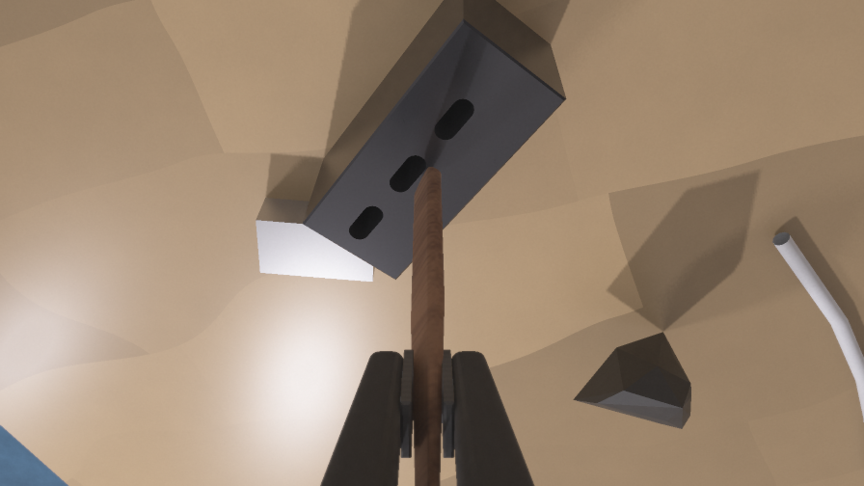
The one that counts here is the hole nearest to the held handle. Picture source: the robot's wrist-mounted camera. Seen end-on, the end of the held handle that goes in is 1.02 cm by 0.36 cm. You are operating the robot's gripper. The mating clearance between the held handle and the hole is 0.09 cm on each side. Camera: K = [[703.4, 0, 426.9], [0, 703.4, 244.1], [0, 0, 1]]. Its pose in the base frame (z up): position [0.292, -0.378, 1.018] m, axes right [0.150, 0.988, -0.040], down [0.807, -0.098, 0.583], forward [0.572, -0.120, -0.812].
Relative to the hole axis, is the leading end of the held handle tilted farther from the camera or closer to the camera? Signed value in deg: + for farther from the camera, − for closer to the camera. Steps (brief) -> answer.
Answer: If it were straight, the held handle would be seen about 30° from end-on
It's seen about 31° from end-on
Its tail end leans 31 - 30 = 1° farther from the camera, so its leading end points closer to the camera
Answer: -1

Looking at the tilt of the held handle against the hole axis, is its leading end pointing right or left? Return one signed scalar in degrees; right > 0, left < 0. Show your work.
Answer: Leading end at [427, 176]
50 mm back along its center line: [427, 315]
If it were straight, that would be at [416, 311]
The difference has a component of 11.2 px right
At about 5.33 px/mm, that's 11.2 / 5.33 = 2.1 mm
Its tail end leans asin(2.1 / 50) = 2° that way, so its leading end points left
Answer: -2

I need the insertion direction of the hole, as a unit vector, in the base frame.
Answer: [0.00, 0.00, -1.00]

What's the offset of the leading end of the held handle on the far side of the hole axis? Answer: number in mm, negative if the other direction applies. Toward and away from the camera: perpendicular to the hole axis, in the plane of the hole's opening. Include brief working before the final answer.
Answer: Leading end at [427, 176], hole at [407, 174]
Gap along the axis ≈ 2.6 mm
Pushed straight in, it lands at [427, 171]
Its miss has a component of 4.7 px closer to the camera
Scale that way ≈ 3.51 px/mm
Offset = 4.7 / 3.51 = 1.3 mm
Answer: -1.3

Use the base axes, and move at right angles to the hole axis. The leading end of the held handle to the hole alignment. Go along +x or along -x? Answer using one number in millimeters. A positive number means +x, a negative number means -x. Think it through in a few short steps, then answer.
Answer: Move right ≈ -4.9 mm, along [0.24, 0.97, 0.00]
Move farther from the camera ≈ 1.3 mm, along [0.97, -0.24, 0.00]
x: -4.9 × 0.24 + 1.3 × 0.97 = 0.1 mm
Answer: 0.1

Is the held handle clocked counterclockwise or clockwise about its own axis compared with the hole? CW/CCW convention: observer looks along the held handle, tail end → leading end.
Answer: counterclockwise

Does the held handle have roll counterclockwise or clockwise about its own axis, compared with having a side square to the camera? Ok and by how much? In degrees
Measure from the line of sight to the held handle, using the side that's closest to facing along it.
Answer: 25 degrees clockwise

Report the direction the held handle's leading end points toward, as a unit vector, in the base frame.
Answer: [-0.03, -0.04, -1.00]

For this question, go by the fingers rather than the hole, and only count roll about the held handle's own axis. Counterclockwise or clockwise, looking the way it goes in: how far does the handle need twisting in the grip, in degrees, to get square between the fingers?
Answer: counterclockwise, 25 degrees

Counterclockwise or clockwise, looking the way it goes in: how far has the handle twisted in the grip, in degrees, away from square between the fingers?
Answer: clockwise, 25 degrees

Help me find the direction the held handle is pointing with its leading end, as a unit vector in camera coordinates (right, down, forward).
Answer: [0.00, -0.60, 0.80]
